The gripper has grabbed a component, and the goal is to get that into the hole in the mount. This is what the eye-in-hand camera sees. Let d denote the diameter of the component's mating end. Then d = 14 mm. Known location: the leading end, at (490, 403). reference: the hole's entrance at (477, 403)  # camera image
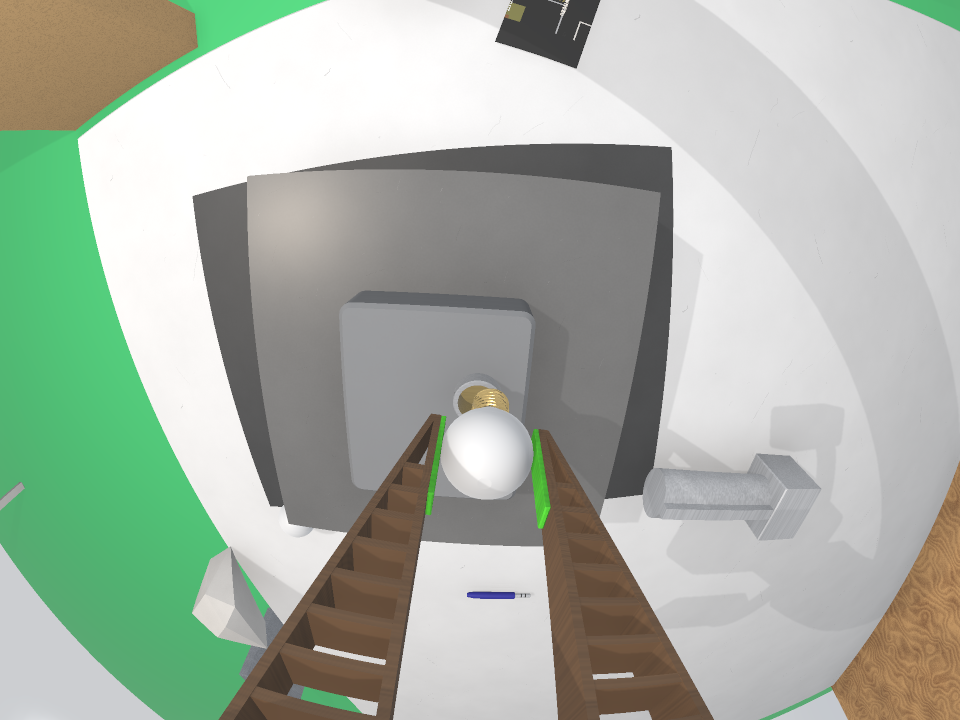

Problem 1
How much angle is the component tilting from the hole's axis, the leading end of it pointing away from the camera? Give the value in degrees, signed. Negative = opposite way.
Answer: -4

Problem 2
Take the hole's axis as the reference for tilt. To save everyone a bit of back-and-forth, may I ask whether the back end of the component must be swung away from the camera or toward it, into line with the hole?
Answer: Toward

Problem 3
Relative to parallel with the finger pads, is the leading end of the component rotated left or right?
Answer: right

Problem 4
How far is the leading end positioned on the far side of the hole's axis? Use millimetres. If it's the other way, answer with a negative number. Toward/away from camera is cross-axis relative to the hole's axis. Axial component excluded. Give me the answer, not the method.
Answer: -1.4

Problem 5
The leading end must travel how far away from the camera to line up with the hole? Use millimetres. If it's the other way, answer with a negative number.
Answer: +1.4
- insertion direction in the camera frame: [0.01, -0.36, 0.93]
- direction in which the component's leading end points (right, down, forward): [0.06, -0.42, 0.90]
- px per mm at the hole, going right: 2.6
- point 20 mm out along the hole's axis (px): (476, 429)
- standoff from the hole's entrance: 2.6 mm
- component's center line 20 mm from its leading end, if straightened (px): (491, 430)
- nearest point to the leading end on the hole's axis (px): (477, 406)
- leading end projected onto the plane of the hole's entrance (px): (490, 400)
